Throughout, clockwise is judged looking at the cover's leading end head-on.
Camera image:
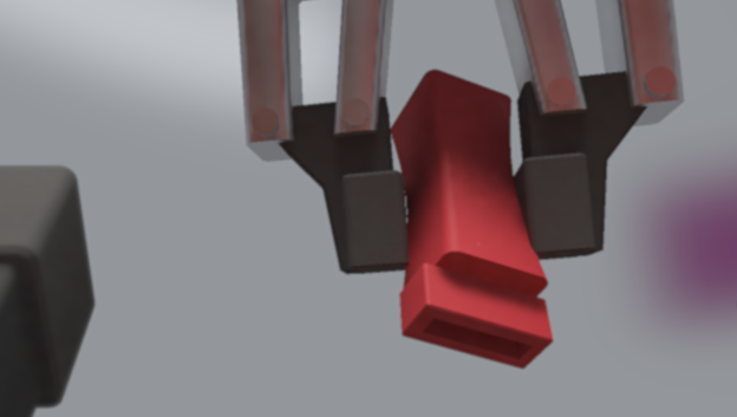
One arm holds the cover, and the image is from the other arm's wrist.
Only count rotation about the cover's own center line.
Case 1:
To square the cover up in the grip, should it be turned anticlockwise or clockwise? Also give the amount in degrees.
31 degrees anticlockwise
